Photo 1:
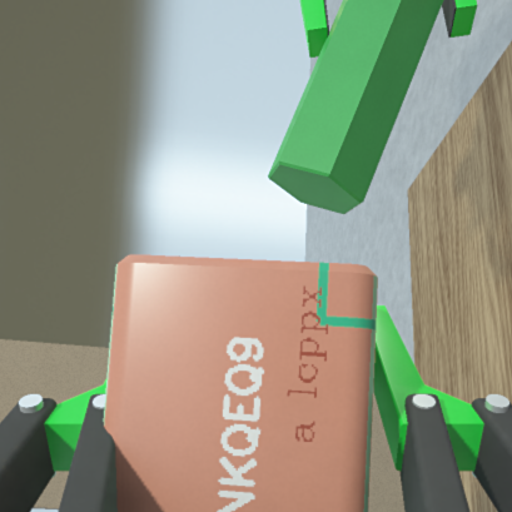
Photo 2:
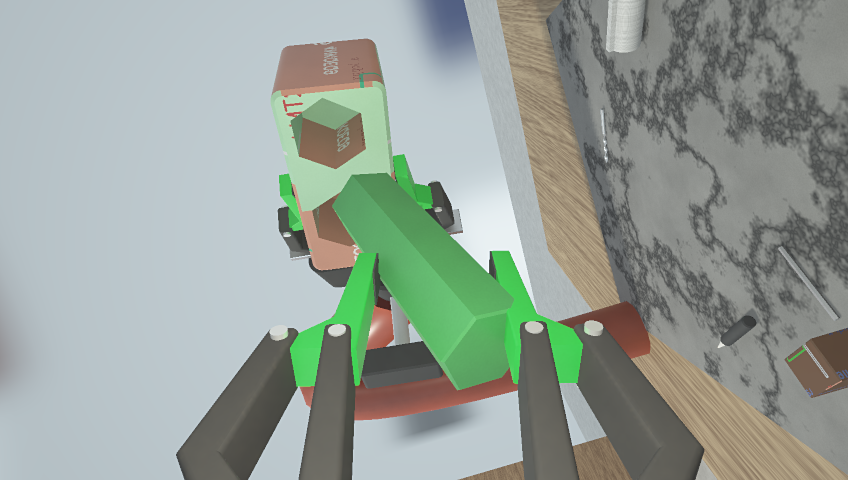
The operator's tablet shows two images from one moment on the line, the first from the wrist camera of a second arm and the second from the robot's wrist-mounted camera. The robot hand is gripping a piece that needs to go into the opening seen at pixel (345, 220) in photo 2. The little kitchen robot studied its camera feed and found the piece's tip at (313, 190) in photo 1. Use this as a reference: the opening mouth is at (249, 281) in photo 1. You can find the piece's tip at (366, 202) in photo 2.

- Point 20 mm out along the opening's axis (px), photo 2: (346, 244)
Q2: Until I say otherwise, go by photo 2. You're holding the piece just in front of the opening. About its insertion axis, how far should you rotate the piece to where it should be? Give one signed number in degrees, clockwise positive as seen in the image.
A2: +17°
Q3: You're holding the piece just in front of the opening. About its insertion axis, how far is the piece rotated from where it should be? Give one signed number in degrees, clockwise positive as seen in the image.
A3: -17°
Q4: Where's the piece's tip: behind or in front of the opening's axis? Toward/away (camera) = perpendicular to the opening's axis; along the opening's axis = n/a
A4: In front
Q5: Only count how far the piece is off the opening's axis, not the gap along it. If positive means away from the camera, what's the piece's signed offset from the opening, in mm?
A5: -34.6 mm
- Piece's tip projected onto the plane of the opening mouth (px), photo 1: (307, 297)
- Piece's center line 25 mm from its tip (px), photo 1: (342, 119)
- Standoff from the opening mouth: 32.9 mm
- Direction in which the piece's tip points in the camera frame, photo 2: [-0.45, -0.49, 0.75]
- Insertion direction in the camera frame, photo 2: [-0.15, -0.63, 0.76]
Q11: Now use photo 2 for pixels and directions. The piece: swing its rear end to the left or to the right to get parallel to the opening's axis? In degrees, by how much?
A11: 18 degrees left
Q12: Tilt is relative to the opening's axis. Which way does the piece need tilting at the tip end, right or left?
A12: Right
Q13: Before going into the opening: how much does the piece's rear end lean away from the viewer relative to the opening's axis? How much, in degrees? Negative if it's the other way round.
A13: -7
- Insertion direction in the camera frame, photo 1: [-0.06, 0.99, -0.09]
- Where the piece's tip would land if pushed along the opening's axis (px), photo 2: (362, 164)
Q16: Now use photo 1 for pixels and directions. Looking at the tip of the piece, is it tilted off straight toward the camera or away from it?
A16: Toward
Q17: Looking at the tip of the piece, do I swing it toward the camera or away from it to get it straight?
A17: Away
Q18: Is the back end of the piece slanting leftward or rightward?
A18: It slants rightward.
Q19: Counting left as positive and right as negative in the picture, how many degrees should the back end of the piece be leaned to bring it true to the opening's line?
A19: 19°
